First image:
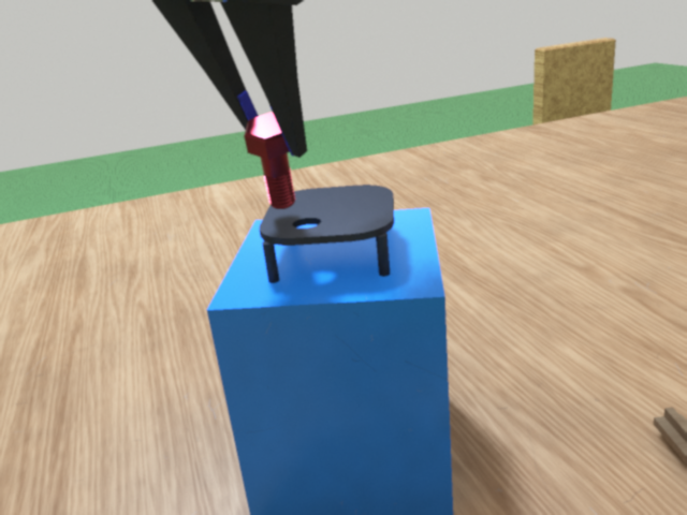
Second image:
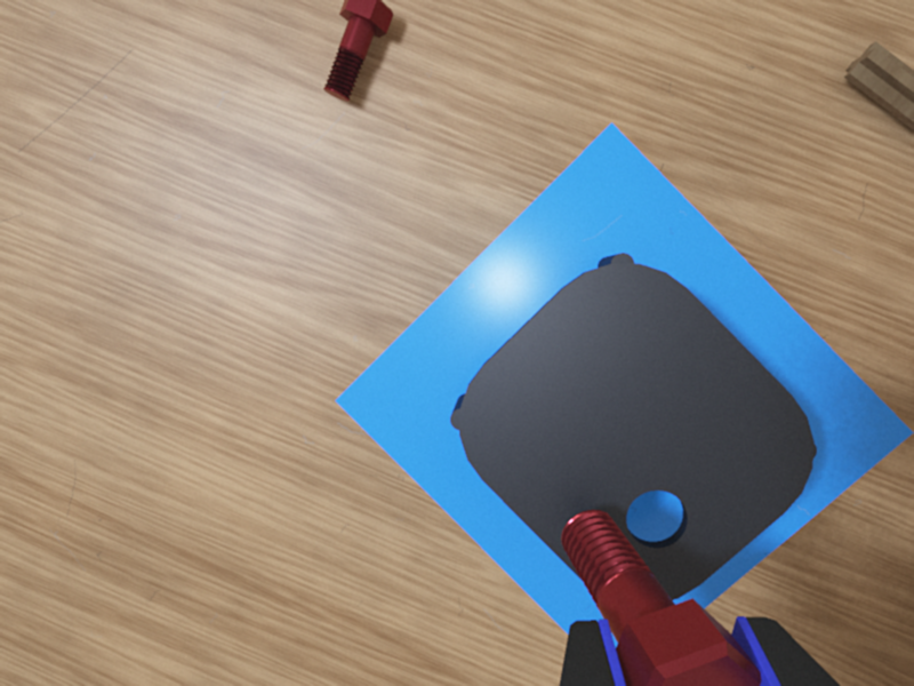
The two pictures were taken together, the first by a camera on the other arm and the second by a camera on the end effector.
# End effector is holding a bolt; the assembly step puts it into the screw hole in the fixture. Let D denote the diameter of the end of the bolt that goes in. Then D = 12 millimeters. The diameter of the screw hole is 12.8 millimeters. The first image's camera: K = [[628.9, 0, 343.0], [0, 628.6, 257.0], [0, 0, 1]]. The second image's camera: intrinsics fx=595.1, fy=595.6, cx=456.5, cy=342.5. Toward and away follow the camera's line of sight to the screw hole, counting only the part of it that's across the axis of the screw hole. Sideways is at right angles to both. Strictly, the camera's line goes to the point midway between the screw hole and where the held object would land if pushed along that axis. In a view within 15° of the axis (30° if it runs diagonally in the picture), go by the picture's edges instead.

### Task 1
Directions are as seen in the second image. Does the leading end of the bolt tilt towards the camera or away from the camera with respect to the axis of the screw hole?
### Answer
Towards
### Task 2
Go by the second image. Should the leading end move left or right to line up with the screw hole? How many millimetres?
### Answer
14.3 mm right
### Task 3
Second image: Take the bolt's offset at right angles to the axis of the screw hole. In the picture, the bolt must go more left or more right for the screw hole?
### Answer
More right
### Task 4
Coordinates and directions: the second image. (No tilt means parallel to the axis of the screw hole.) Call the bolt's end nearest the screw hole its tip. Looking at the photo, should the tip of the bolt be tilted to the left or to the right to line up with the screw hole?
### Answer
To the right.
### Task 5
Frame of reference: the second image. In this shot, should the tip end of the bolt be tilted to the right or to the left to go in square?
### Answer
It should be tilted to the right.
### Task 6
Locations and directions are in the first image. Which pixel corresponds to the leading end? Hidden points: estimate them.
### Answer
(282, 201)
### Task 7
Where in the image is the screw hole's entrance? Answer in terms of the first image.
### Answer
(306, 222)
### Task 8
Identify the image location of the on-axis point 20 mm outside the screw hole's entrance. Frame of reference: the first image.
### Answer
(301, 178)
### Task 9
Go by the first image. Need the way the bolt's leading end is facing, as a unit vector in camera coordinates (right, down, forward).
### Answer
[0.08, 0.71, 0.70]
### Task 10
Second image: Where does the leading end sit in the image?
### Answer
(587, 532)
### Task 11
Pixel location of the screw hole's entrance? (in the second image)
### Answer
(656, 519)
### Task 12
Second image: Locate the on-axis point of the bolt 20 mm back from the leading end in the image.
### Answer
(633, 603)
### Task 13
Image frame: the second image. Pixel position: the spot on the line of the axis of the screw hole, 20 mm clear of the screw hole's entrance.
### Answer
(685, 563)
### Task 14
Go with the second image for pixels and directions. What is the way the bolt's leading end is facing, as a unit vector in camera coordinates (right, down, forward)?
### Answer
[-0.20, -0.32, 0.93]
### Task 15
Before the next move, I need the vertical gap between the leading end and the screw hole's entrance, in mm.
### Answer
6.9
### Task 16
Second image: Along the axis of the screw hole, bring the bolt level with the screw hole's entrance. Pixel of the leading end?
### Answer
(582, 519)
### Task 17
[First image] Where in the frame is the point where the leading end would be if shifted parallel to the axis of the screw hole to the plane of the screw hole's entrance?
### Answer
(284, 216)
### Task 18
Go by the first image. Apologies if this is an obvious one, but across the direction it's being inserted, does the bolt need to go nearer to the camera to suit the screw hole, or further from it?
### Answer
nearer
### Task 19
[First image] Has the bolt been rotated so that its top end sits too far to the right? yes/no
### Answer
no
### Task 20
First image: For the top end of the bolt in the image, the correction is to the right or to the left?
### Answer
right
